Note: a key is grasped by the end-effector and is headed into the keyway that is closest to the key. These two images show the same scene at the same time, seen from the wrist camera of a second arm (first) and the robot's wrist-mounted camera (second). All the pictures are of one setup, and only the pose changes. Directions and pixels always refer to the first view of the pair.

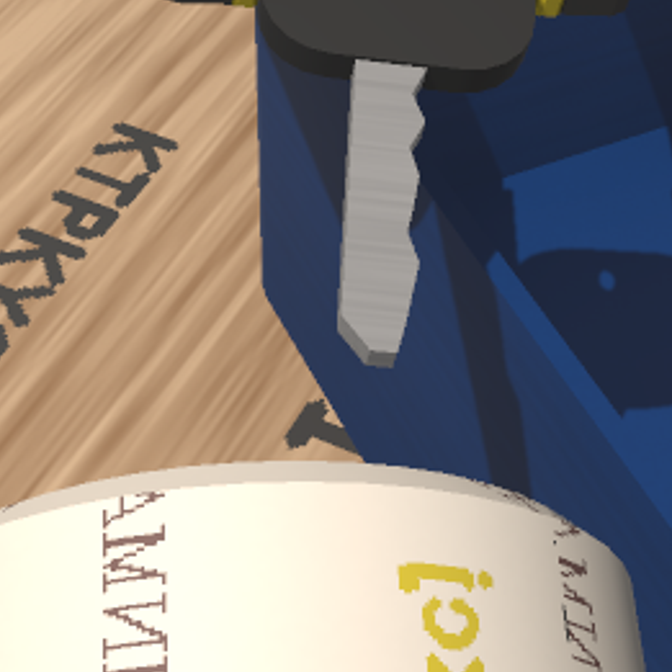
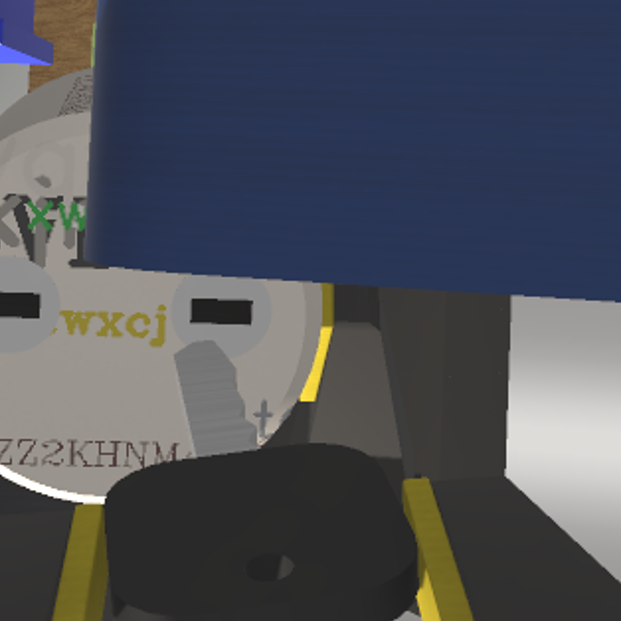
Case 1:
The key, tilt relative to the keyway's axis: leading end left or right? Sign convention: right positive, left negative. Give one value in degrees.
-7
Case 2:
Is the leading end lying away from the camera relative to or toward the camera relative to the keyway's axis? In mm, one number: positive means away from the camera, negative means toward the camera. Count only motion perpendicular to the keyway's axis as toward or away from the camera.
3.0
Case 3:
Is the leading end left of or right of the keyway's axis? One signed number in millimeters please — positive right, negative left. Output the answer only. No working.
-2.6
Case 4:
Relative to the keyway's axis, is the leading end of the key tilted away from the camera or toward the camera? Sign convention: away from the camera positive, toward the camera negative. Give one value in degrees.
-1
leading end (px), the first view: [381, 359]

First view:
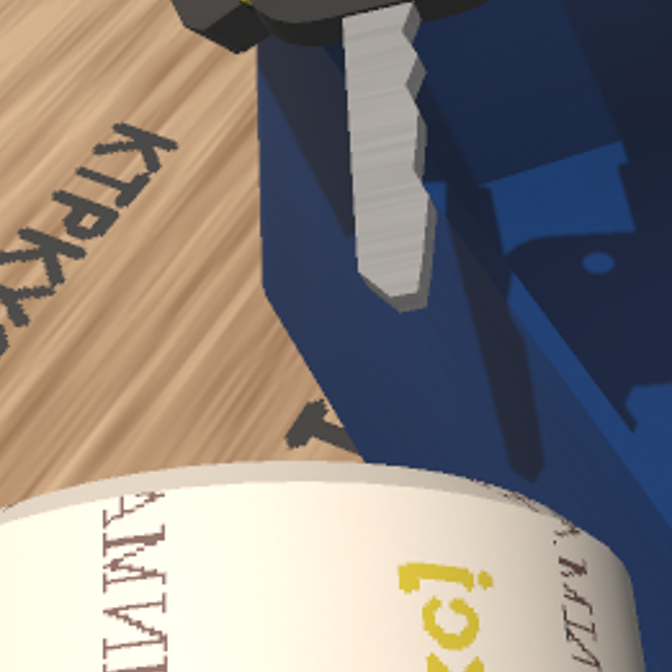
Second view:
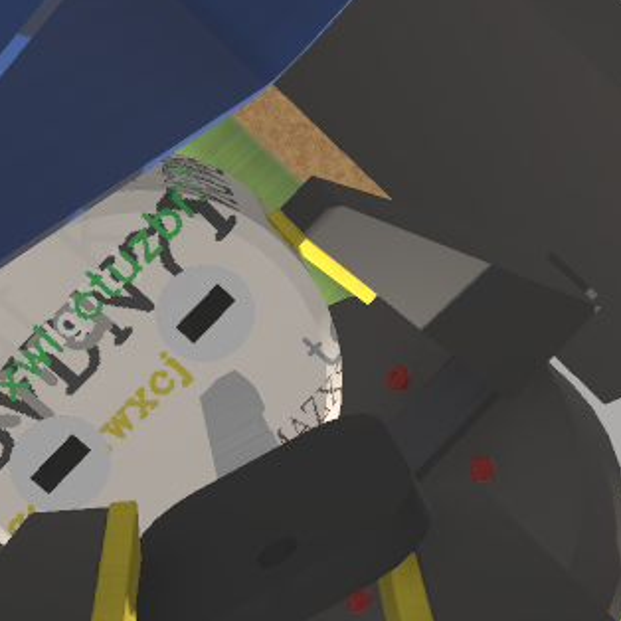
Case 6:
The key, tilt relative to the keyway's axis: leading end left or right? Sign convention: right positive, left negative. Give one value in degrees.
-1
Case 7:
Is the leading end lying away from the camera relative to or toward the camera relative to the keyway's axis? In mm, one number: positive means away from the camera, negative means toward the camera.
-2.1
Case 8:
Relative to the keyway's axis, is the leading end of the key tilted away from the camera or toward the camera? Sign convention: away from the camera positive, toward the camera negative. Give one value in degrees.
-1
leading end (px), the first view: [408, 302]
